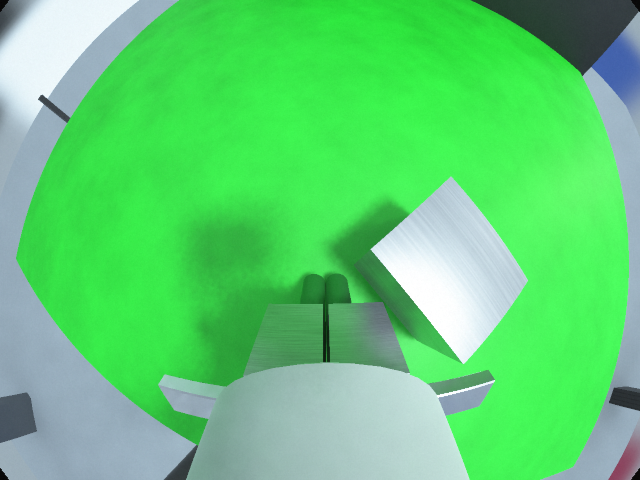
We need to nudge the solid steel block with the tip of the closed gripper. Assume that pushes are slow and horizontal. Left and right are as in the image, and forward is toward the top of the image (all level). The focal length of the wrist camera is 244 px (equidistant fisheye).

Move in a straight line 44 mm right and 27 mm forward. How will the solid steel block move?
It slides, and turns clockwise by about 30° (seen from above).

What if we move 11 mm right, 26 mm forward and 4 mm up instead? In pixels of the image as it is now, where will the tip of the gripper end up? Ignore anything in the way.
(344, 238)
